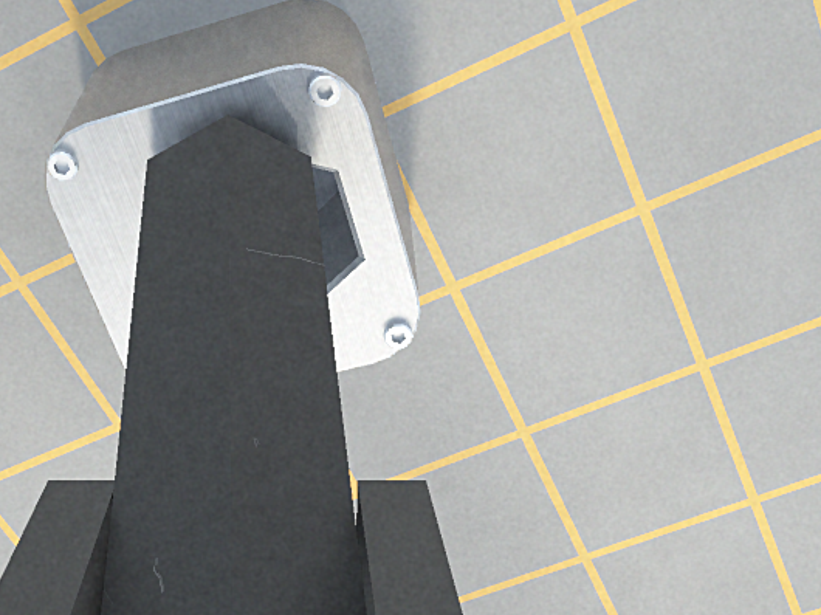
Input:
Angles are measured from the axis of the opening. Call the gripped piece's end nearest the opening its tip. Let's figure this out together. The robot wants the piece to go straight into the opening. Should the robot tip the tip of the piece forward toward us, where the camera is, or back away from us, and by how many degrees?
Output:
Back away from us, 5 degrees.

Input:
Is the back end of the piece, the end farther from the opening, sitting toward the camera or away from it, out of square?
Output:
Away from it

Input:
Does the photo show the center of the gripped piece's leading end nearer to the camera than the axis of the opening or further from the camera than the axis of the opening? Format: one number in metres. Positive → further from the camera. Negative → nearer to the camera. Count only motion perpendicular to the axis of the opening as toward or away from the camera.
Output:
-0.0087

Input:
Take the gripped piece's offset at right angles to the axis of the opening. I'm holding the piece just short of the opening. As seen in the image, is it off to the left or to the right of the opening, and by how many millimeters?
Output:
To the left, 7.3 mm

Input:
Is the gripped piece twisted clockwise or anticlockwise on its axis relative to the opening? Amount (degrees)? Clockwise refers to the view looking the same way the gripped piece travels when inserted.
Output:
clockwise, 17°

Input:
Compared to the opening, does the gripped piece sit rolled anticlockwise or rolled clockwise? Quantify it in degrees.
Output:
clockwise, 17°

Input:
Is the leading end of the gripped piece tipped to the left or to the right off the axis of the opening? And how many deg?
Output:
left, 5°

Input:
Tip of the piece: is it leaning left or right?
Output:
Left.

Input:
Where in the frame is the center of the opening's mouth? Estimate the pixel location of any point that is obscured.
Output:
(267, 238)

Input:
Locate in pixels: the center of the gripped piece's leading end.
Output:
(230, 199)

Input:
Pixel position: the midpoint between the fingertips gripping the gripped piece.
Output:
(238, 515)

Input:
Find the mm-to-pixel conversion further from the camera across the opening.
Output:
5.1

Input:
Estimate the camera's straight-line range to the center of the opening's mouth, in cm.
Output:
21.3 cm

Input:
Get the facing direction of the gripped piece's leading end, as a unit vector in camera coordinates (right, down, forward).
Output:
[-0.04, -0.63, 0.78]

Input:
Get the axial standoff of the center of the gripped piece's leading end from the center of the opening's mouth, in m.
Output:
0.0057 m

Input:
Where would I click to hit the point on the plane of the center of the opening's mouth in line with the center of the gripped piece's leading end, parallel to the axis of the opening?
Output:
(233, 186)

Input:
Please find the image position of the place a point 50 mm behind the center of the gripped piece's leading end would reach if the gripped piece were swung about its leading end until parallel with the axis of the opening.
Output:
(201, 354)
